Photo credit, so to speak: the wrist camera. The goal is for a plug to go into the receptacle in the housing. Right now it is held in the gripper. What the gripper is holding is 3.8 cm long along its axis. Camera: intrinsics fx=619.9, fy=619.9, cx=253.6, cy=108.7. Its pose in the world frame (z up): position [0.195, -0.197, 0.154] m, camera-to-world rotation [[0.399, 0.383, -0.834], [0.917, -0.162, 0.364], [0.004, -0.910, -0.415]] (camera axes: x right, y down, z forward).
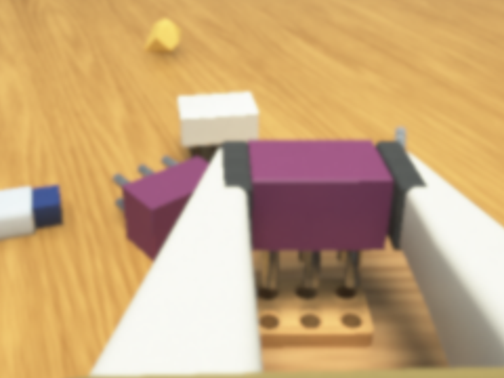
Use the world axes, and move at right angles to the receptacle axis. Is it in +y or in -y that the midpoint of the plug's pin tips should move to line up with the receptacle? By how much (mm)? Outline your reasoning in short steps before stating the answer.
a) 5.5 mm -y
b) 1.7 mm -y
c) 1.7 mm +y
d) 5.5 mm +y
Move right ≈ 0.6 mm, along [0.50, 0.87, 0.00]
Move away from the camera ≈ -4.5 mm, along [-0.87, 0.50, 0.00]
y: 0.6 × 0.87 + -4.5 × 0.5 = -1.7 mm
=> b
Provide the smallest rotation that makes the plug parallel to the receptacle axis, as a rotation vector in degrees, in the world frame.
[2, 2, 0]
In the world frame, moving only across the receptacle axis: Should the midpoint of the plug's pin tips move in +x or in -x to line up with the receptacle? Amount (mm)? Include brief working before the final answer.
Move right ≈ 0.6 mm, along [0.50, 0.87, 0.00]
Move away from the camera ≈ -4.5 mm, along [-0.87, 0.50, 0.00]
x: 0.6 × 0.5 + -4.5 × -0.87 = 4.2 mm
=> +x, 4.2 mm
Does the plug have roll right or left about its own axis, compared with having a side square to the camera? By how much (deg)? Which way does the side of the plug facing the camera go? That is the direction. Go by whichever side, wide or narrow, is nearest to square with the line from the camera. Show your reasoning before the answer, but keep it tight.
Across its leading end, its midline runs from (262, 270) to (353, 269)
Square to the camera, that would run from (263, 265) to (354, 274)
So it's rolled about 10° right
=> right, 10°
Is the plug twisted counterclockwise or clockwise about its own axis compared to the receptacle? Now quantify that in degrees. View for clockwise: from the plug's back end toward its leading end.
counterclockwise, 2°
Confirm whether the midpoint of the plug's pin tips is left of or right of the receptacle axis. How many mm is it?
left, 0.6 mm
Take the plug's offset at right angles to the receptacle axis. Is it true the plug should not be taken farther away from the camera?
Yes
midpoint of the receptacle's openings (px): (308, 304)
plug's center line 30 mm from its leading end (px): (314, 182)
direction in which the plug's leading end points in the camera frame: [-0.03, 0.93, 0.38]
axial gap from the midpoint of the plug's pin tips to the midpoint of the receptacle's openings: 9.3 mm
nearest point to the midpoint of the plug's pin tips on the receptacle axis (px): (309, 280)
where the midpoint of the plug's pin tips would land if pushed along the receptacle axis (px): (307, 294)
